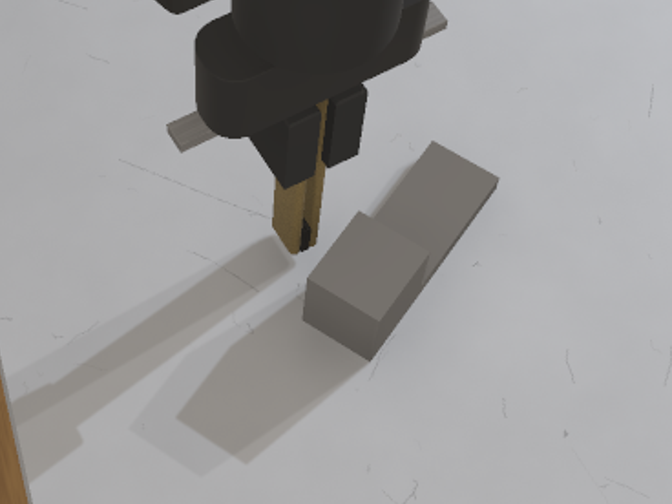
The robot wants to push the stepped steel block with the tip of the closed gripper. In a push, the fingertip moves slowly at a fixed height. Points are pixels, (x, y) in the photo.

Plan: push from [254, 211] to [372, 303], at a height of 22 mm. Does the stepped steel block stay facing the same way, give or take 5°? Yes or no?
No
